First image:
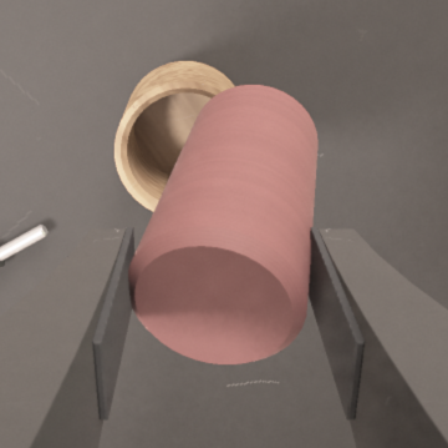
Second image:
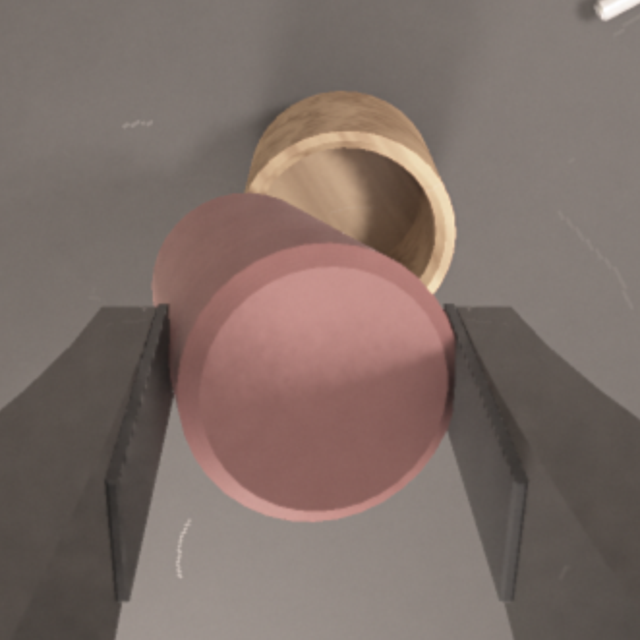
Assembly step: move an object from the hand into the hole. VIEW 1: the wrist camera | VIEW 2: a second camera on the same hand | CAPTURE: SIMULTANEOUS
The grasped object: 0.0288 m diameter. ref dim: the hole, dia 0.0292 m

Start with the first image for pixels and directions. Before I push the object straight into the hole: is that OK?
No. Swing the object's tail end 14.8° right and 9.6° toward the camera, pivoting on its tip. Move the object 17 mm left and 2 mm away from the camera. Then slide it straight in.
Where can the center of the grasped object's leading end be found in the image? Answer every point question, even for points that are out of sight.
(255, 139)
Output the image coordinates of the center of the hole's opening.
(186, 153)
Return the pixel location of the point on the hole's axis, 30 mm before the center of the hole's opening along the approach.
(186, 199)
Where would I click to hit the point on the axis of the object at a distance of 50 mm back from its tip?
(218, 285)
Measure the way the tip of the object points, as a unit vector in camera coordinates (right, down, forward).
[0.19, -0.56, 0.81]
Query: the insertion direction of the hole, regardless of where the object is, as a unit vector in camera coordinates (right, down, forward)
[-0.04, -0.38, 0.92]
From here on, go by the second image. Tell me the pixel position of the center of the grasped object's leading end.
(243, 283)
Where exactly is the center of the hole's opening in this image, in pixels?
(345, 238)
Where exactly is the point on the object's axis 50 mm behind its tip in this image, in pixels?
(314, 375)
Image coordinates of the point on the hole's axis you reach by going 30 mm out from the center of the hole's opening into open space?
(352, 318)
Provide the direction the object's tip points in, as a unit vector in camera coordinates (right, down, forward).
[-0.19, -0.17, 0.97]
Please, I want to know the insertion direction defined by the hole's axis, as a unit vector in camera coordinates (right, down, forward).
[0.04, -0.38, 0.92]
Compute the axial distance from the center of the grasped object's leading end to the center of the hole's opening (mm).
7 mm
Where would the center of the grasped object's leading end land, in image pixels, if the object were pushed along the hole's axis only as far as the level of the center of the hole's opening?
(247, 266)
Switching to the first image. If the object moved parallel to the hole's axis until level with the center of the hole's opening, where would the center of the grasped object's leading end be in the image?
(251, 132)
